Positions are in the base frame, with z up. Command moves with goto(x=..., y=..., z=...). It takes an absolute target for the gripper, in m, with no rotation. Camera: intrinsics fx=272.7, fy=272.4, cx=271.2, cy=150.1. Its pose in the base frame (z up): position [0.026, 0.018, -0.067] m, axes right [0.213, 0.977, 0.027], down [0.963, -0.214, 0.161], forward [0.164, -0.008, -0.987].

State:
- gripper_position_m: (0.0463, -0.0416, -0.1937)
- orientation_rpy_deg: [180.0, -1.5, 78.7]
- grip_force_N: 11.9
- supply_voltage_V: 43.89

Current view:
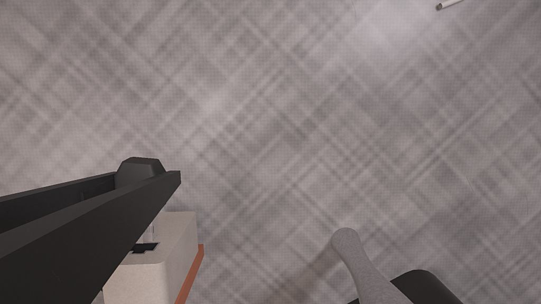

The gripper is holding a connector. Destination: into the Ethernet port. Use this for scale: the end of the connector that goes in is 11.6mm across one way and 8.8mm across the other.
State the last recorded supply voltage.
43.89 V
